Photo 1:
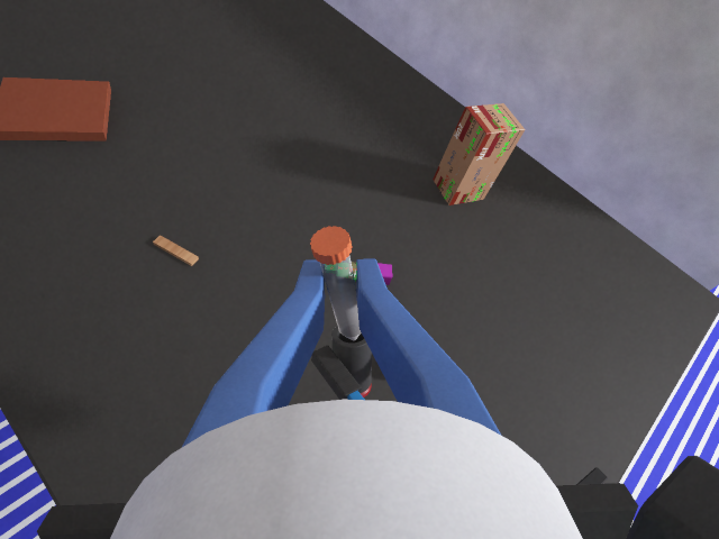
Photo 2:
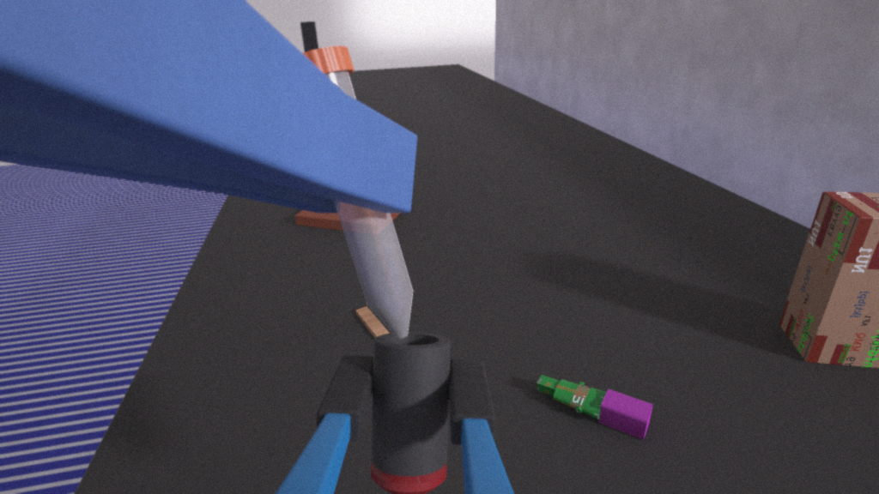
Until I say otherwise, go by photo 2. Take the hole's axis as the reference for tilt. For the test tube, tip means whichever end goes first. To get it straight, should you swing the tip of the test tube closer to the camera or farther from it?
closer
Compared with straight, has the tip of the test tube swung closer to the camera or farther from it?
farther
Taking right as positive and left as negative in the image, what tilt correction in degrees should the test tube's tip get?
-17°
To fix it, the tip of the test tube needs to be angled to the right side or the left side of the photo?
It needs to be angled to the left side.
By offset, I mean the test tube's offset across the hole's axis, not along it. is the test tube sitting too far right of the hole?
no
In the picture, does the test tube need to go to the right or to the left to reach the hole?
It needs to go to the right.
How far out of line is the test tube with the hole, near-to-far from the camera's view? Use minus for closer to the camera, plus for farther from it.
-5.1 mm
